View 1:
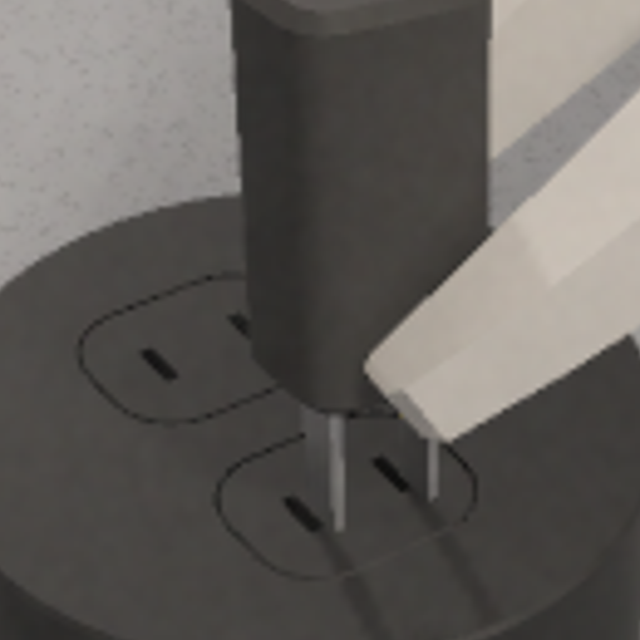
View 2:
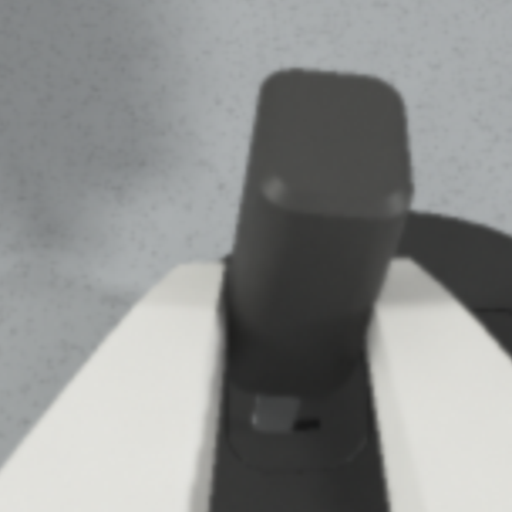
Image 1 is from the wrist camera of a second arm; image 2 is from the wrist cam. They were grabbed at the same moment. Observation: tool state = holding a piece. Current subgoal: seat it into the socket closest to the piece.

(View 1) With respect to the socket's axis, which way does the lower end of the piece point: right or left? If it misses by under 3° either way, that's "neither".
neither
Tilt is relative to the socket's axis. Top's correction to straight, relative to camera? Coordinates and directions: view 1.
10° toward the camera.
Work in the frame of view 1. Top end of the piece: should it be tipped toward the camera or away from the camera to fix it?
toward
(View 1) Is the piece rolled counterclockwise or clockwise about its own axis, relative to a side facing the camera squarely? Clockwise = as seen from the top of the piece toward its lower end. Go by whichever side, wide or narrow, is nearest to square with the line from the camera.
counterclockwise
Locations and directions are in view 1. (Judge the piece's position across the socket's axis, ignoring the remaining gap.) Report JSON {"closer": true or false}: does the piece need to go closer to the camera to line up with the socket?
{"closer": false}
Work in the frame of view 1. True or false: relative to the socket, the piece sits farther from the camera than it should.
False
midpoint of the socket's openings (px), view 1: (347, 493)
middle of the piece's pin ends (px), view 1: (373, 504)
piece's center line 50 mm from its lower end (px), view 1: (363, 103)
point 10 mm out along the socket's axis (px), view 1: (345, 429)
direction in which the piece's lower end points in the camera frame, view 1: [-0.05, 0.77, 0.63]
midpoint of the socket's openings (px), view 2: (296, 391)
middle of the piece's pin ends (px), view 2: (271, 393)
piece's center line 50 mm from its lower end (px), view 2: (318, 203)
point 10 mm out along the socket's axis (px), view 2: (295, 355)
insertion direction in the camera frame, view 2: [0.01, 0.73, 0.69]
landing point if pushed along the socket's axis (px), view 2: (271, 397)
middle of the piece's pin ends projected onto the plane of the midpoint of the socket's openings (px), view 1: (373, 511)
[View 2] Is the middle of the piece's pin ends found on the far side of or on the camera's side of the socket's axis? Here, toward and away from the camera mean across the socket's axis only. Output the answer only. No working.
camera's side
